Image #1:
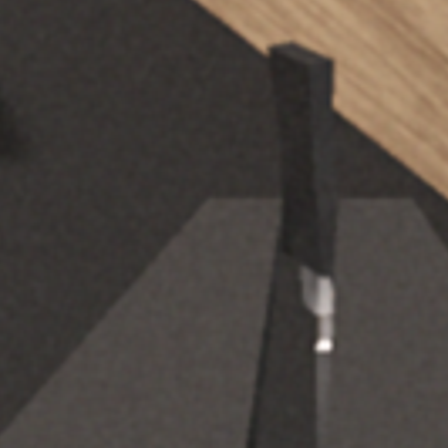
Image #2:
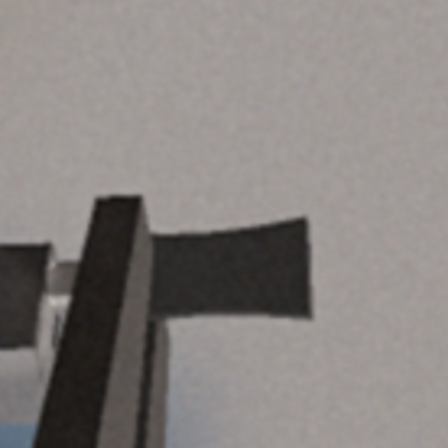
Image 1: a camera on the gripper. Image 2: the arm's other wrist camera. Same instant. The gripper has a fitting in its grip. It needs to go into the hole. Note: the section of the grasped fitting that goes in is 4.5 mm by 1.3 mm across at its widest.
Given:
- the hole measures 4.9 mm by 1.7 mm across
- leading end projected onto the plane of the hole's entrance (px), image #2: (48,282)
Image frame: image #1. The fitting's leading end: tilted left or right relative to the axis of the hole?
right
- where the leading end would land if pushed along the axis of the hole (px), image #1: (317,310)
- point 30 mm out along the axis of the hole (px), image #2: (367,323)
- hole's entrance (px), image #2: (56,331)
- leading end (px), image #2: (50,282)
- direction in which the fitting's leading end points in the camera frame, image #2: [-0.97, 0.09, 0.21]
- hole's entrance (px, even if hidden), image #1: (373,315)
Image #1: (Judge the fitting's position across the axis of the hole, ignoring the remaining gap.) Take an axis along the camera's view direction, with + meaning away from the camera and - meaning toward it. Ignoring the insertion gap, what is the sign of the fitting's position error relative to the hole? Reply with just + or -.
+
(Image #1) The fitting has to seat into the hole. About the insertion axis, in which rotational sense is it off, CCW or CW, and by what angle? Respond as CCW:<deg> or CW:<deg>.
CCW:29
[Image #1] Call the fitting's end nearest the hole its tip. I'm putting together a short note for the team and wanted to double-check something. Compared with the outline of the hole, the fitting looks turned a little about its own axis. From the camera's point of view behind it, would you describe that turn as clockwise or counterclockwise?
Counterclockwise
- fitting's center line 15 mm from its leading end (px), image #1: (306,155)
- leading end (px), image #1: (317,308)
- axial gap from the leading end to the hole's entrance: 0.2 mm
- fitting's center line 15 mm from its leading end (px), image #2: (203,274)
